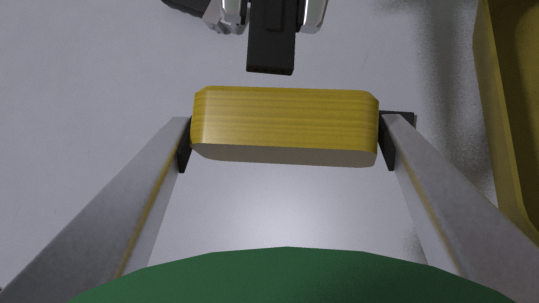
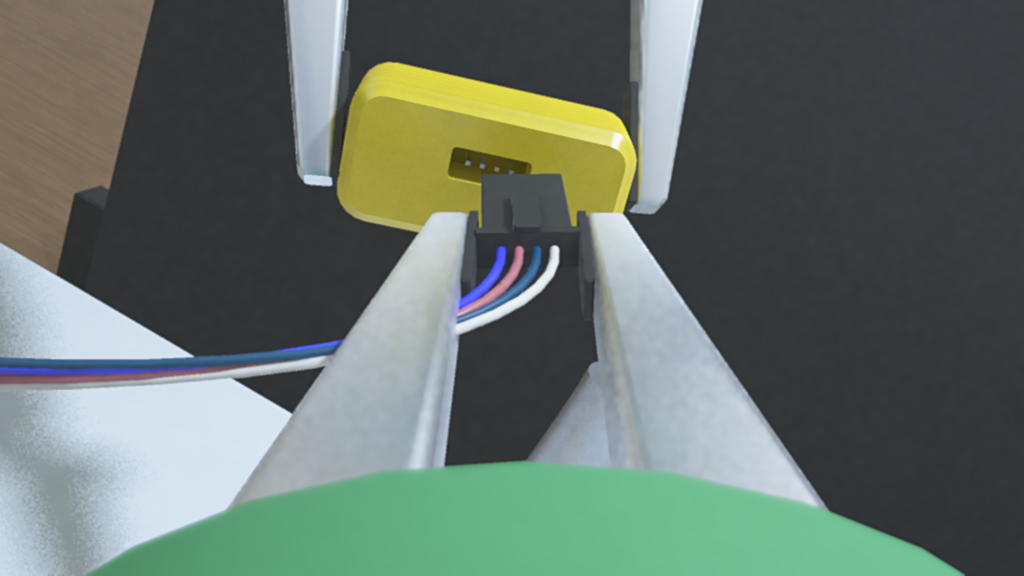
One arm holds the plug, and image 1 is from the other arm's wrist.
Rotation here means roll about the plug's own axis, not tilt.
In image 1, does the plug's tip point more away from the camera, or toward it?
toward

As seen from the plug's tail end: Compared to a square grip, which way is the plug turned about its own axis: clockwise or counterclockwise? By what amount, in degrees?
0°
